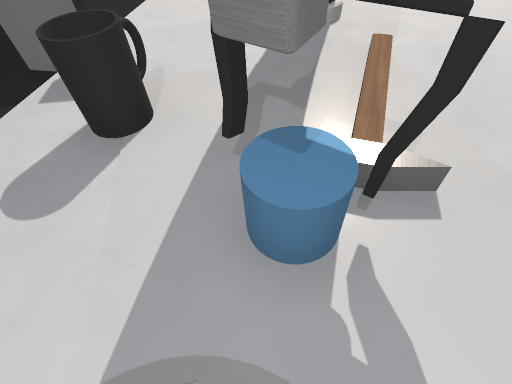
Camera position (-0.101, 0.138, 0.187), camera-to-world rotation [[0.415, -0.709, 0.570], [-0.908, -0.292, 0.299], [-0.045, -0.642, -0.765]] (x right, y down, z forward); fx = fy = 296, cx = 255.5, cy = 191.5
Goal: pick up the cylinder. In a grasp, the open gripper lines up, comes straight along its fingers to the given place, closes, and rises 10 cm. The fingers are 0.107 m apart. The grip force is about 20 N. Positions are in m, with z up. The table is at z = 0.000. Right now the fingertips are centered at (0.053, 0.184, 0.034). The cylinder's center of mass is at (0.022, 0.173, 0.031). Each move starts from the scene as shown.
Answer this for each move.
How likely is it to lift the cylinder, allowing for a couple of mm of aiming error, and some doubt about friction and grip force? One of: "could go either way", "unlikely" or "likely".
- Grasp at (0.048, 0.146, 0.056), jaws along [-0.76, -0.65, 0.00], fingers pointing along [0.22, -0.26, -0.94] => unlikely
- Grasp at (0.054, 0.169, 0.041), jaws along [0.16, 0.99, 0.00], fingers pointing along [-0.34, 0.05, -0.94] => unlikely
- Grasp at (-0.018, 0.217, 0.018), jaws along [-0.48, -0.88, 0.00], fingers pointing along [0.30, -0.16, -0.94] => unlikely
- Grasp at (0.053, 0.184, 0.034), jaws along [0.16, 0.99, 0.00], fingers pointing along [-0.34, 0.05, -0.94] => unlikely
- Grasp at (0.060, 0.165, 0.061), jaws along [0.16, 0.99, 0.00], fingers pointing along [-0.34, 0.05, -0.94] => unlikely
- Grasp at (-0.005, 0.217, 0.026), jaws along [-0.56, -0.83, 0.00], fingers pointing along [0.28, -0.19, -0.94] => unlikely
